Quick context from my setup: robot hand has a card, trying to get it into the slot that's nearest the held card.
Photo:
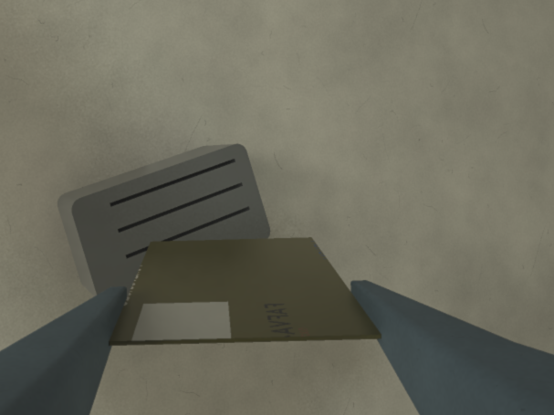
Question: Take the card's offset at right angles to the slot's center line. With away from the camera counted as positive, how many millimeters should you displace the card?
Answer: 0.6 mm

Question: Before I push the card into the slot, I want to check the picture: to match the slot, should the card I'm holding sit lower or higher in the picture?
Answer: lower

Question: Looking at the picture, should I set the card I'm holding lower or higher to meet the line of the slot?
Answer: lower

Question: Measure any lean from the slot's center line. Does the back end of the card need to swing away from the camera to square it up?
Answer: Yes

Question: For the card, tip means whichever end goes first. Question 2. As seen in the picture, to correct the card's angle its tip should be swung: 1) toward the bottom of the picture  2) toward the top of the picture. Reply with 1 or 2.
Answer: 1

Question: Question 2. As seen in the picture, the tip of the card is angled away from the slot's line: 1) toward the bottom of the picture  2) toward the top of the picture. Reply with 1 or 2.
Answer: 2

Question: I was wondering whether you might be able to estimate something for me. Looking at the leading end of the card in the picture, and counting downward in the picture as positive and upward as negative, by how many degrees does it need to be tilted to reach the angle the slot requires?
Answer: +12.0°

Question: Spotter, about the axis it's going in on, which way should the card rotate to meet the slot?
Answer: Counterclockwise

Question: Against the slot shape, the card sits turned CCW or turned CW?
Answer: CW
